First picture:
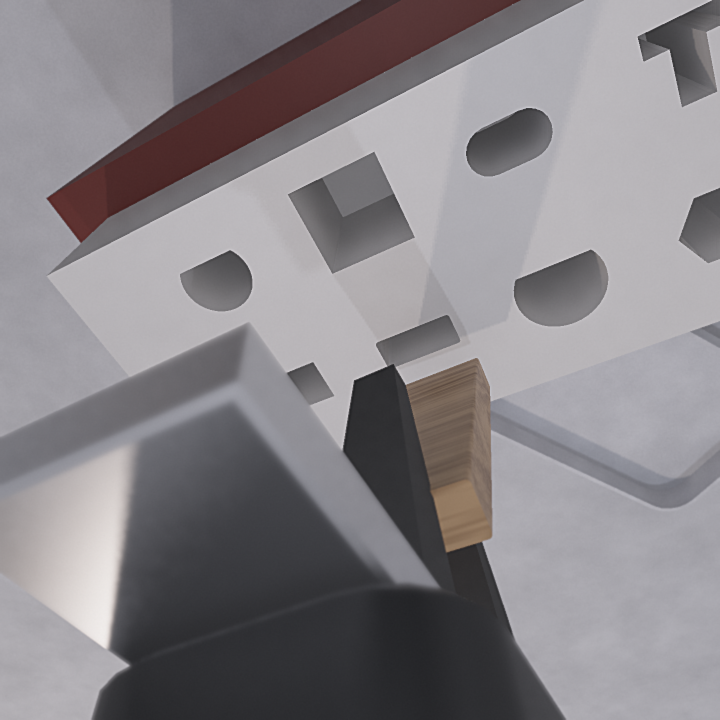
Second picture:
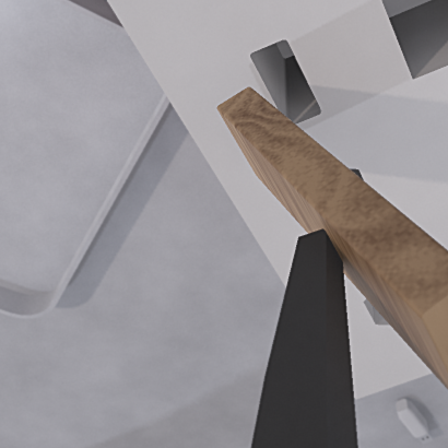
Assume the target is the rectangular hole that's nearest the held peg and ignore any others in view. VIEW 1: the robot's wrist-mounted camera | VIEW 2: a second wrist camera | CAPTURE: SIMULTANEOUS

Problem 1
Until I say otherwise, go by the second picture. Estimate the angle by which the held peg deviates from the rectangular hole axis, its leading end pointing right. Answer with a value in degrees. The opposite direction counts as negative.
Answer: -21
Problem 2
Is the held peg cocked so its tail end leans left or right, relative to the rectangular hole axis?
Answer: right
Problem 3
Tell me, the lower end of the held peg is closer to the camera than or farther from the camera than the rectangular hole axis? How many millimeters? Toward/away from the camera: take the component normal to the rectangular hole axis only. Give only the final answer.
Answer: farther, 6.9 mm
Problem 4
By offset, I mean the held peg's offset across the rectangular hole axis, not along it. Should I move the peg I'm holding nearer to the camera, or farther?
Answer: I should move it nearer.
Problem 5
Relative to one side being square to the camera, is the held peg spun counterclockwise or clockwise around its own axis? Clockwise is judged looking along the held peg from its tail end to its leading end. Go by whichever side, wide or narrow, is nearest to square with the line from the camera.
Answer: clockwise
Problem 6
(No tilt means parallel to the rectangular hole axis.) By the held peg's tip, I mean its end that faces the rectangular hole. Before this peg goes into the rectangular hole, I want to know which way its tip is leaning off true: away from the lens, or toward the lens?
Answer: Away from the lens
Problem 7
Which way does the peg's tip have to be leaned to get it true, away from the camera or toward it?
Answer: Toward
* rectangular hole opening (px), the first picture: (417, 342)
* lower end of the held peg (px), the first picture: (446, 387)
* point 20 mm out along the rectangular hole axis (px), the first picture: (420, 388)
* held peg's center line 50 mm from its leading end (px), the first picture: (428, 458)
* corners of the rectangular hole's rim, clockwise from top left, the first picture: (374, 343), (448, 314), (461, 341), (389, 369)
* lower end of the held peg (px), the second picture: (253, 132)
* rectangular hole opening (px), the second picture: (286, 84)
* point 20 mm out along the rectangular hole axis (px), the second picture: (289, 129)
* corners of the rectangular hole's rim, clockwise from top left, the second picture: (248, 54), (286, 38), (322, 113), (287, 127)
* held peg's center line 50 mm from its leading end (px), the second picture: (366, 243)
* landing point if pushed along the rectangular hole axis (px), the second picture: (254, 112)
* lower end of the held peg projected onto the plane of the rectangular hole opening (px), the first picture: (444, 366)
